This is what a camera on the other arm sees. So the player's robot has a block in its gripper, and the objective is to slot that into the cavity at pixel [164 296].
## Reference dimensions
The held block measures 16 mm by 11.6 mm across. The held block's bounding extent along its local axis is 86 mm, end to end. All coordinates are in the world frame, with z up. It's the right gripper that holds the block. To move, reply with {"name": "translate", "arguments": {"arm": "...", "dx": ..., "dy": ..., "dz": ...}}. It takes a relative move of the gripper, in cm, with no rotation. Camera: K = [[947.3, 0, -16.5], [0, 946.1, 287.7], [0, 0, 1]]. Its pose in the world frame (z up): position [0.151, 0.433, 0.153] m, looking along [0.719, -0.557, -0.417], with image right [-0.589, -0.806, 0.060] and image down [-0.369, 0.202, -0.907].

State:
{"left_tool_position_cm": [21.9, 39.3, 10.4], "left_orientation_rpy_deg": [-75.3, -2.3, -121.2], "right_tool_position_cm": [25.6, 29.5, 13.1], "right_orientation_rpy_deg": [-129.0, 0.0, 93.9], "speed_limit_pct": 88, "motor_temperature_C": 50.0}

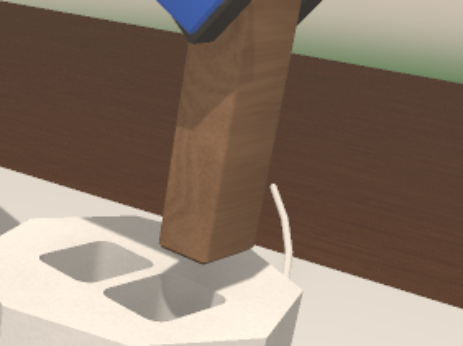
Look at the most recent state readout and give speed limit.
88%
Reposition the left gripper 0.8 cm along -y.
{"name": "translate", "arguments": {"arm": "left", "dx": 0.0, "dy": -0.8, "dz": 0.0}}
